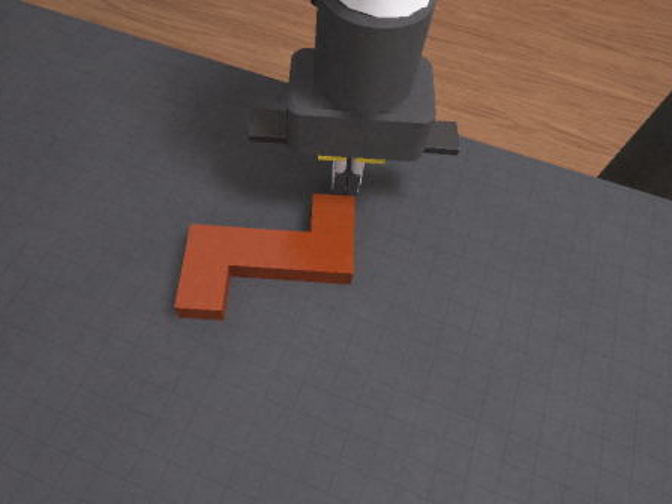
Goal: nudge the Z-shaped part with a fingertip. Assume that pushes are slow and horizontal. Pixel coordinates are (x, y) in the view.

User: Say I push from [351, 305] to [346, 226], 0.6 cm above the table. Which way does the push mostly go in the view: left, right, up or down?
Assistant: up

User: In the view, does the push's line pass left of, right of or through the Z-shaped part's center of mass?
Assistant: Right of it

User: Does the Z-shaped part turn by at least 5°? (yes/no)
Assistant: yes
